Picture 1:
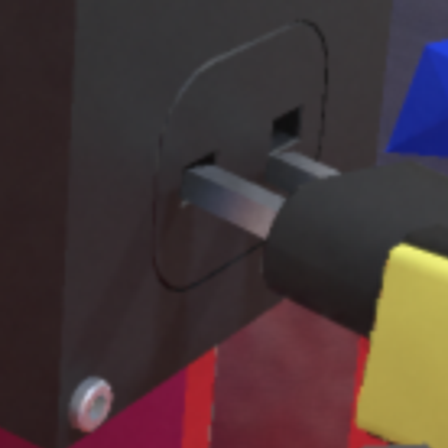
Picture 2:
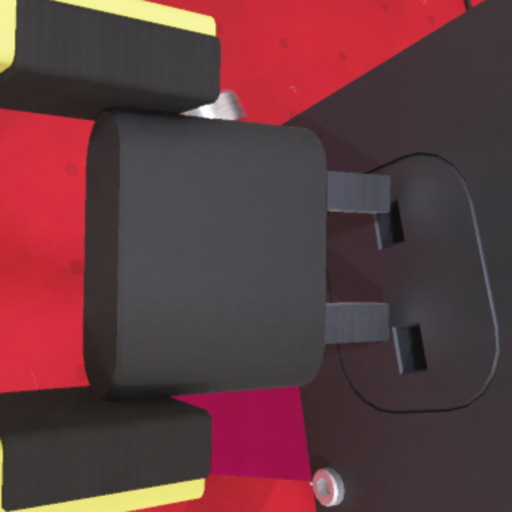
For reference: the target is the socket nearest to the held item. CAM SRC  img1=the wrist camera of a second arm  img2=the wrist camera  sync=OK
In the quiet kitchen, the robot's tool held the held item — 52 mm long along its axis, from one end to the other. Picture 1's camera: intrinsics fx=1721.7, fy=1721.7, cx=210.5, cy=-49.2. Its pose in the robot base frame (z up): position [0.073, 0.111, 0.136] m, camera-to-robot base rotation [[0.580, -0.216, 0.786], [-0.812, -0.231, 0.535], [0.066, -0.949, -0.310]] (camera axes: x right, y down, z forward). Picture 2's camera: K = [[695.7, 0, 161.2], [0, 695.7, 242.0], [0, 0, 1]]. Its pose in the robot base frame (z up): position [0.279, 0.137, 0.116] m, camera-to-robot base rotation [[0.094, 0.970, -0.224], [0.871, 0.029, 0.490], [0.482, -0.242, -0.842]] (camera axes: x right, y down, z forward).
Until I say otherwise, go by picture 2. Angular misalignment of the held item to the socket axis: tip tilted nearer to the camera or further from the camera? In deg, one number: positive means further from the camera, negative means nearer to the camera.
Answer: -5

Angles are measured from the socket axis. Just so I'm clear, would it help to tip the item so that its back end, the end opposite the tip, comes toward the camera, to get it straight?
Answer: Yes

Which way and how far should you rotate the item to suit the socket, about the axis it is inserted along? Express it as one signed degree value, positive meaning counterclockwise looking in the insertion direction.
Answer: +14°

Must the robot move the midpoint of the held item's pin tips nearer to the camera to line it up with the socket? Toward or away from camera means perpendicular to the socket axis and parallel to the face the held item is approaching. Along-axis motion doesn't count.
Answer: Yes

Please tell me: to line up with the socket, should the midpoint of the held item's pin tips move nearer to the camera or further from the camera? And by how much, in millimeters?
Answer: Nearer, 1.7 mm

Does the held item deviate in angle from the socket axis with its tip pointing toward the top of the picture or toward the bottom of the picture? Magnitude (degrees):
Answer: 0°
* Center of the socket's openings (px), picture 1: (244, 153)
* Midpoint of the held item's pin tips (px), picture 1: (236, 171)
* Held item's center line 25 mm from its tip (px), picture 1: (387, 242)
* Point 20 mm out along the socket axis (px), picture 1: (365, 196)
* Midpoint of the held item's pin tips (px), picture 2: (383, 257)
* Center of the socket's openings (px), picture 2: (398, 284)
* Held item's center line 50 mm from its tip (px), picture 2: (115, 253)
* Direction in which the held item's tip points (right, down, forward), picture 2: [0.91, 0.02, 0.42]
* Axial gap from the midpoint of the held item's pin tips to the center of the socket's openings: 1.9 mm
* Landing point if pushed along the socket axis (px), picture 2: (391, 258)
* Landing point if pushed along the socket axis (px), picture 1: (225, 167)
